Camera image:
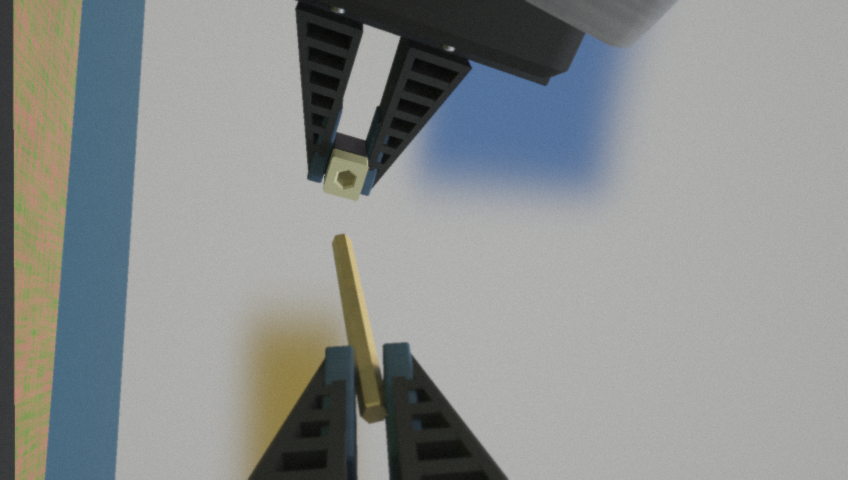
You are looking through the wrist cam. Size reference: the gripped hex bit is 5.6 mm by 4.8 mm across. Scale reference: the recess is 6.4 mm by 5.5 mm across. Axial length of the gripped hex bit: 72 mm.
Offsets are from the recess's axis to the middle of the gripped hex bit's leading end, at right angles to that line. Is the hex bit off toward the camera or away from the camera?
away from the camera
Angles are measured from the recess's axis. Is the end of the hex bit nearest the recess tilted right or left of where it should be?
left
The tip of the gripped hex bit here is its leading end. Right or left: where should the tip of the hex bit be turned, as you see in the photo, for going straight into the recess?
right
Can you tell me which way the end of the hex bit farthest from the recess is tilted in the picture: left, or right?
Right
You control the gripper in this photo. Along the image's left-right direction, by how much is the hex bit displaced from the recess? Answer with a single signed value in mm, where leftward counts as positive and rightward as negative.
+1.0 mm
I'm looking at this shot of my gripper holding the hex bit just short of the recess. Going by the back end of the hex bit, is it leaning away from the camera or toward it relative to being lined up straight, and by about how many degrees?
Toward the camera, 2.3°
